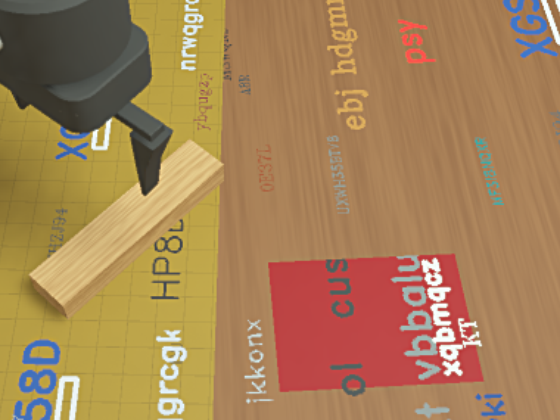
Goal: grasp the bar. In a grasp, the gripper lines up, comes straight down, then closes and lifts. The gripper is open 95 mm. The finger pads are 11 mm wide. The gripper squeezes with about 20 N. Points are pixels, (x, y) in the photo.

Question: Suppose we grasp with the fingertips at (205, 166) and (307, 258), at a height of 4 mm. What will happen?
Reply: A finger hits the bar on the way in.
